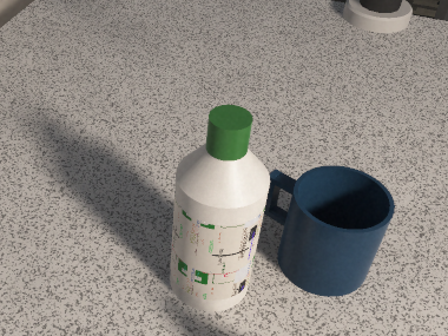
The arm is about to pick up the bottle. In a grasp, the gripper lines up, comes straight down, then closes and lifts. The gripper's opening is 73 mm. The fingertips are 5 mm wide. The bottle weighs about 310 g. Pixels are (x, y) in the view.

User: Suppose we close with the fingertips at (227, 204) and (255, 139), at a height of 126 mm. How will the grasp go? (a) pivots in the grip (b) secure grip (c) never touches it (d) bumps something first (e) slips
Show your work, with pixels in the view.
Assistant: Way in: clear.
The fingers overlap it by 38 mm from their tips.
They meet a corner or a slope.
That's too steep for friction to hold.
Answer: e
